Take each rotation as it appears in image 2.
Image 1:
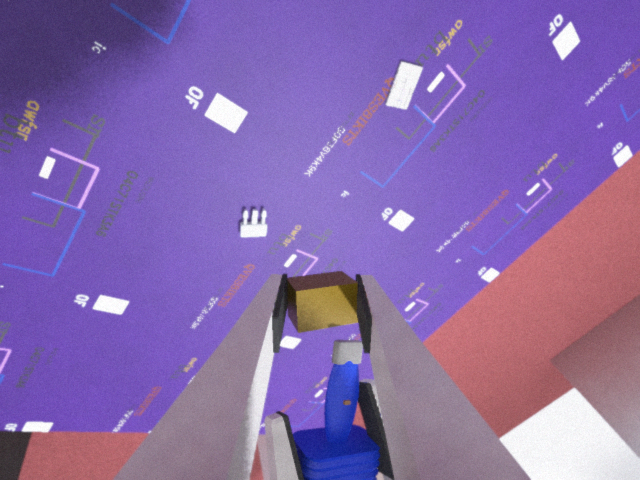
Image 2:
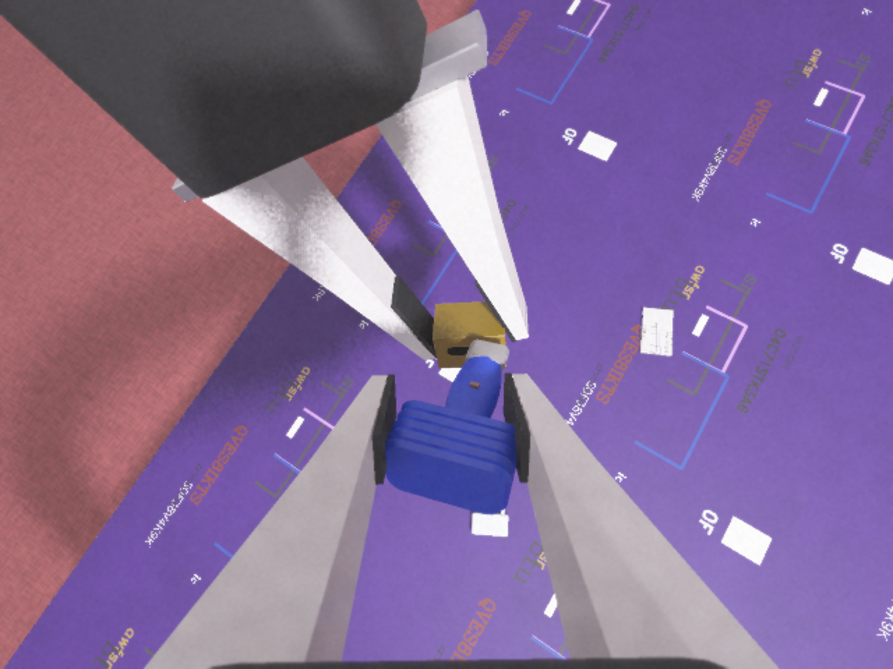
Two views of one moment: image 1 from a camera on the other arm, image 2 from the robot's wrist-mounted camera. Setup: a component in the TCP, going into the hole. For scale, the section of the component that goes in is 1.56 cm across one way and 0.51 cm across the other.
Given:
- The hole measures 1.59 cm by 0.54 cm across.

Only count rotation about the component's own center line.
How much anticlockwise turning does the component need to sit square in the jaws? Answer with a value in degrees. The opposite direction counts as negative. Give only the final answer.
2

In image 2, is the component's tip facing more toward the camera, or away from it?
away
